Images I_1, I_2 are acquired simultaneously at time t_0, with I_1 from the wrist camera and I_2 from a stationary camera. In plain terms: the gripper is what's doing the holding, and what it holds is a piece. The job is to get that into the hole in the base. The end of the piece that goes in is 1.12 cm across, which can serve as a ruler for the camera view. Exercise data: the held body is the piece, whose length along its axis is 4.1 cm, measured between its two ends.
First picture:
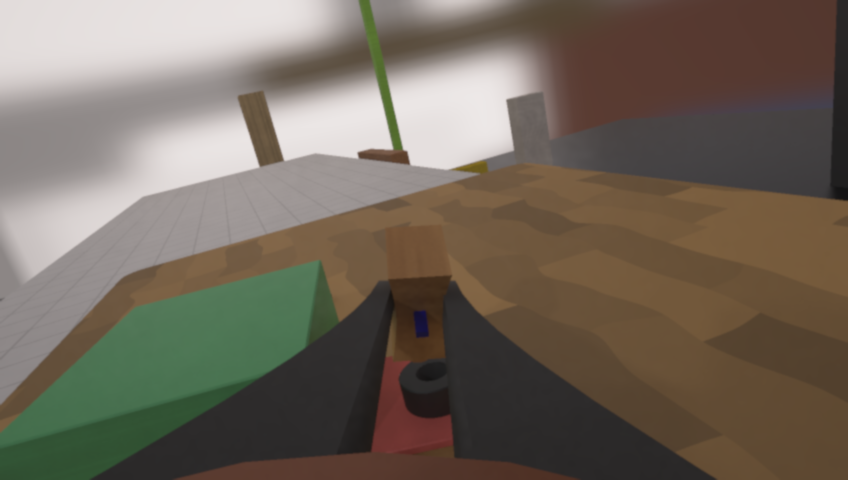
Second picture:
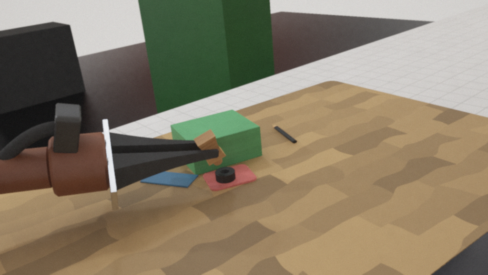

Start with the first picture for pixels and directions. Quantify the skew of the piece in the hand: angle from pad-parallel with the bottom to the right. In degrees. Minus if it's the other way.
0
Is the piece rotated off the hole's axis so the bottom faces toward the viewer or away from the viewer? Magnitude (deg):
Away, 21°
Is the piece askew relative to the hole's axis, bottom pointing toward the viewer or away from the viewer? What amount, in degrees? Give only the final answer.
Away, 21°
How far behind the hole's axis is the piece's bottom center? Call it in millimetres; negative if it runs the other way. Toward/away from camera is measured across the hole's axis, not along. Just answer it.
-5.7
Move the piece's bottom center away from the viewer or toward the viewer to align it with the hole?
Away
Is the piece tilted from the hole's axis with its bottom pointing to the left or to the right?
Left
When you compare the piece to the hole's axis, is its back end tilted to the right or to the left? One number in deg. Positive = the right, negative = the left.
9
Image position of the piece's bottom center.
(417,350)
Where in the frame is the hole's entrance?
(432,370)
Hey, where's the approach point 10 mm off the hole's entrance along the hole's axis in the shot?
(426,345)
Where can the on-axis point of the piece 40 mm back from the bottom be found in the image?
(416,253)
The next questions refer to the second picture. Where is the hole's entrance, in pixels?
(224,171)
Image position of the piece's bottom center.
(218,162)
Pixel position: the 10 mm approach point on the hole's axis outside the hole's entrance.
(224,163)
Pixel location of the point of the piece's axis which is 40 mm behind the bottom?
(204,138)
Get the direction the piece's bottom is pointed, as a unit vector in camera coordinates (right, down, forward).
[0.35, 0.71, 0.62]
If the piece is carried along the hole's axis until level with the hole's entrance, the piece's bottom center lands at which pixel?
(219,171)
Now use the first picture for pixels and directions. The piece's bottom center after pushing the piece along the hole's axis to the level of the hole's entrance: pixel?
(425,382)
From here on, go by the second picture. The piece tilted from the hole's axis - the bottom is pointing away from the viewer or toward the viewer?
Away
